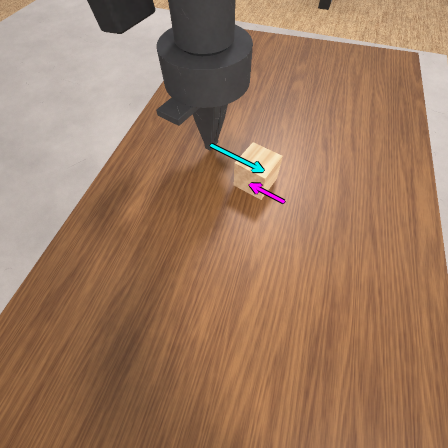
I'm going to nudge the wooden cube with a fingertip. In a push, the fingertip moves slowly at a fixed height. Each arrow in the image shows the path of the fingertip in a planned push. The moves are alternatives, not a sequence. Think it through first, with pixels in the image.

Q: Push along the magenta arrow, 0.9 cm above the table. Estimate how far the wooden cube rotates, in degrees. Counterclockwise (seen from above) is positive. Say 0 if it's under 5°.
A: Center of mass: (257, 171)
Path: (283, 201) to (251, 184)
Looking along the push, its line passes 1.2 cm left of the center of mass.
Pushing on the left turns it clockwise.
Answer: -25

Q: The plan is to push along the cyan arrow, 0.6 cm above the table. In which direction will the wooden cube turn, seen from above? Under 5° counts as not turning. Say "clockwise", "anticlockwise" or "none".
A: Center of mass: (257, 171)
Path: (211, 145) to (262, 170)
Looking along the push, its line passes 1.2 cm left of the center of mass.
Pushing on the left turns it clockwise.
Answer: clockwise
